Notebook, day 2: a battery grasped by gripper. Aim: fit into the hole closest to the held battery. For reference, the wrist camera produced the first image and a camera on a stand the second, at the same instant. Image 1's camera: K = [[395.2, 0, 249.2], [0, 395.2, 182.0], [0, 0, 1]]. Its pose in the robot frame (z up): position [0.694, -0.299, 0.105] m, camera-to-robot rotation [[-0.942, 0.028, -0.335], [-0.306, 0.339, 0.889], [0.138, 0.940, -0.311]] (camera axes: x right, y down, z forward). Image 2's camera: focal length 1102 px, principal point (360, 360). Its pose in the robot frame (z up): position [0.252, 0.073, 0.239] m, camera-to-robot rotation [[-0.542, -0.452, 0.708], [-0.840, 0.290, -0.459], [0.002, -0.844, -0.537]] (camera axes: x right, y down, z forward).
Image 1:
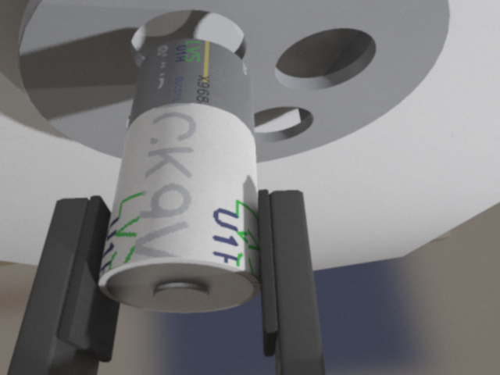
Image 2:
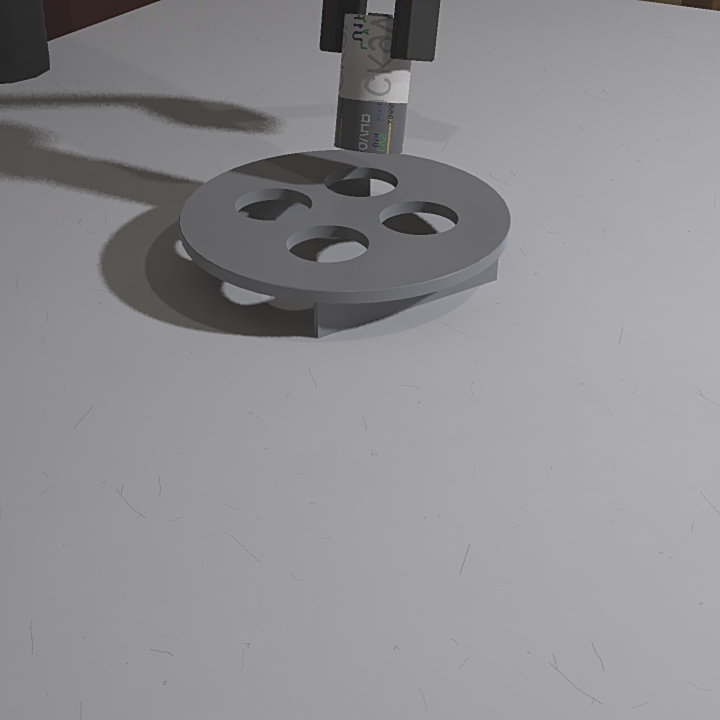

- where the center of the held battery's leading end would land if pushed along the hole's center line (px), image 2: (368, 179)
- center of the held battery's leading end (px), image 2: (368, 149)
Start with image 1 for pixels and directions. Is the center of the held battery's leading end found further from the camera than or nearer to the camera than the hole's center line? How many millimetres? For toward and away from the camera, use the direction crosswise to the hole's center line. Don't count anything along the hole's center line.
4.4 mm nearer
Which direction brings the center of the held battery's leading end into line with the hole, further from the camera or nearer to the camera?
further
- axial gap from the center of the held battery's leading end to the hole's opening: 15.4 mm
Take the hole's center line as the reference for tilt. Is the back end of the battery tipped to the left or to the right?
left
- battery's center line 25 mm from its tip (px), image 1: (191, 153)
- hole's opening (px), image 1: (190, 51)
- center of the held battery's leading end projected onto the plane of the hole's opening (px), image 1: (191, 42)
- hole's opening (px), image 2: (361, 181)
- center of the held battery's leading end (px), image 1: (196, 86)
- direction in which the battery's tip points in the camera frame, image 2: [-0.09, 0.96, 0.28]
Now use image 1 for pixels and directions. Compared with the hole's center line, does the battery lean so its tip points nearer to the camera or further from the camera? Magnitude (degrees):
15° further
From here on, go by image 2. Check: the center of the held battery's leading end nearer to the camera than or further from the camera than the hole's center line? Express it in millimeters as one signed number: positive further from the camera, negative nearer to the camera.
2.8
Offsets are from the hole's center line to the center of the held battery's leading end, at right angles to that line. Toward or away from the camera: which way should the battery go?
Toward the camera
